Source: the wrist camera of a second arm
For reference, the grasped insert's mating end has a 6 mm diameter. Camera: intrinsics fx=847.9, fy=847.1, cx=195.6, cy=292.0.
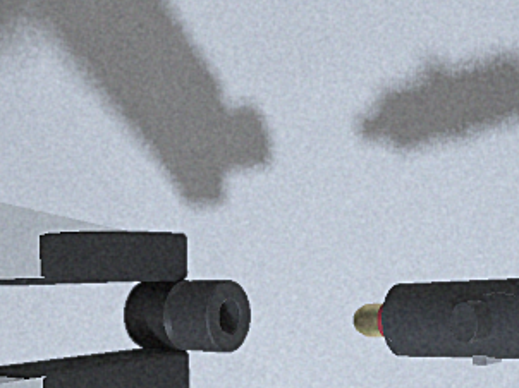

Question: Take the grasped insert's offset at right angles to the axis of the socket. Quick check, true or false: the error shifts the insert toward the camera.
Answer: False

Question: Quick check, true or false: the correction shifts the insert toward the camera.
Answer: True

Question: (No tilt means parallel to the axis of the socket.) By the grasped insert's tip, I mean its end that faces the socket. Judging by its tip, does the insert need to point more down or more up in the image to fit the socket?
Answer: up

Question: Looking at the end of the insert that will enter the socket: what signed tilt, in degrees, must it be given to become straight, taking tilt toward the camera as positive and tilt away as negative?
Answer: 3°

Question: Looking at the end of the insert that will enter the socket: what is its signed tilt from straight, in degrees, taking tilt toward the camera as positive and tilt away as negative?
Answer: -3°
